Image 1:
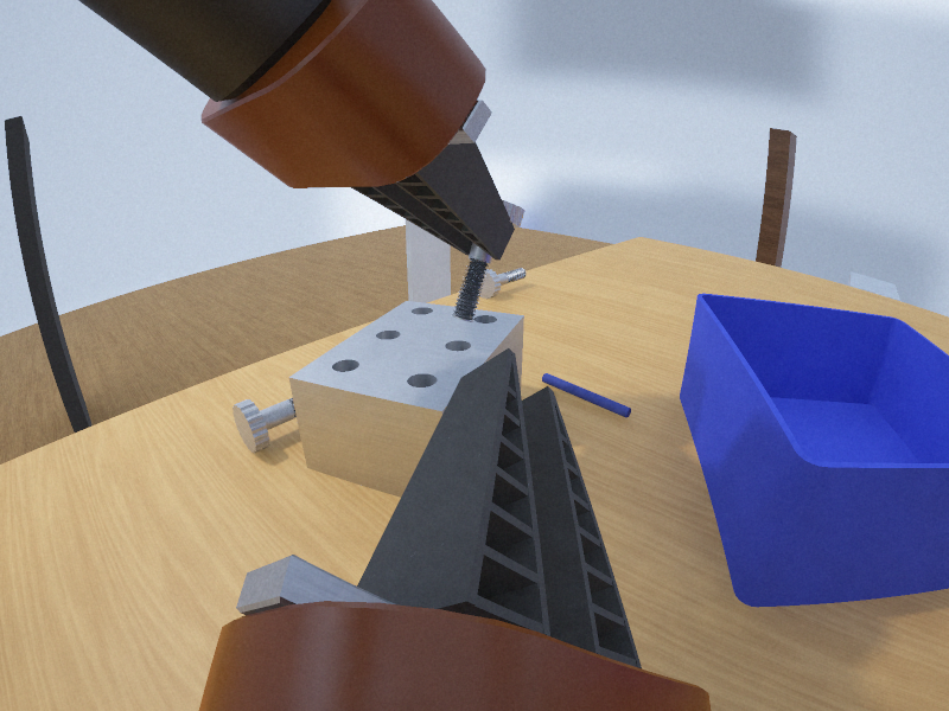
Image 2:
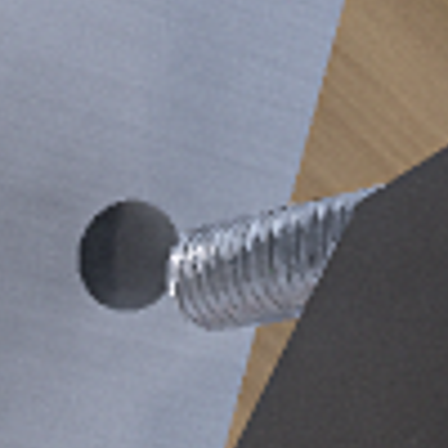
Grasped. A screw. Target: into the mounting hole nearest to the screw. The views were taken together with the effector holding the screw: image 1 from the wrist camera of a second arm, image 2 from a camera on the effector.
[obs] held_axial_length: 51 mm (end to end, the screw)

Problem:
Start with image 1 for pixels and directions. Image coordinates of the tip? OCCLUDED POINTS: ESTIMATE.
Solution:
(462, 318)
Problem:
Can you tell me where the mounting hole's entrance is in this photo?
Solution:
(458, 345)
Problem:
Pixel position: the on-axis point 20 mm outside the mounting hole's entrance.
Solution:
(457, 301)
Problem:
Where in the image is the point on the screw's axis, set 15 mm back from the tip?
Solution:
(472, 284)
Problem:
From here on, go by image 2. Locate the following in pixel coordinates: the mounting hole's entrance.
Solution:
(130, 256)
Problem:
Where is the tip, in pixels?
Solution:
(205, 279)
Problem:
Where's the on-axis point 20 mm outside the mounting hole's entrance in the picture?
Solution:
(223, 288)
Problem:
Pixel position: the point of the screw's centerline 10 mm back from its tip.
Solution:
(280, 264)
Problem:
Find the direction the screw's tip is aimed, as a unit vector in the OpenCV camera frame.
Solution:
[-0.74, 0.19, 0.64]
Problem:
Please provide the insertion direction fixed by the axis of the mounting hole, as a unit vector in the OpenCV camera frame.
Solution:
[-0.56, -0.07, 0.82]
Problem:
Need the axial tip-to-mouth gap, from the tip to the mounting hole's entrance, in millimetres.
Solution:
12.5
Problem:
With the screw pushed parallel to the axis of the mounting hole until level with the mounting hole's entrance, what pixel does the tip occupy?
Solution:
(148, 260)
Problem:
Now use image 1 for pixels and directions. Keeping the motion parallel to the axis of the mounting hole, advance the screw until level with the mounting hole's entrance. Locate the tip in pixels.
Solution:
(462, 346)
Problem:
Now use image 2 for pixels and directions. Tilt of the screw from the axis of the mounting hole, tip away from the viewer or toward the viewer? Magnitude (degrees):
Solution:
9° toward
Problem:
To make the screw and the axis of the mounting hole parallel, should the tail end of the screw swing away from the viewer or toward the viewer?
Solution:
toward
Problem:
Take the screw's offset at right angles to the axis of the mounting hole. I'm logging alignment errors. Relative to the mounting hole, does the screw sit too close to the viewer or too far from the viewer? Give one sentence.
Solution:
It sits too far from the viewer.
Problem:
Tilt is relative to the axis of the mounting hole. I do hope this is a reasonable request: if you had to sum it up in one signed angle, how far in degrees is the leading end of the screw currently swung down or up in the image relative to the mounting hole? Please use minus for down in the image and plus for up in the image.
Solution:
-20°
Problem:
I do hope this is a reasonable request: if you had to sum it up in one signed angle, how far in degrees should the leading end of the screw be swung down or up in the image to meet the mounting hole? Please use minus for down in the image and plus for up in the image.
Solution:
+20°
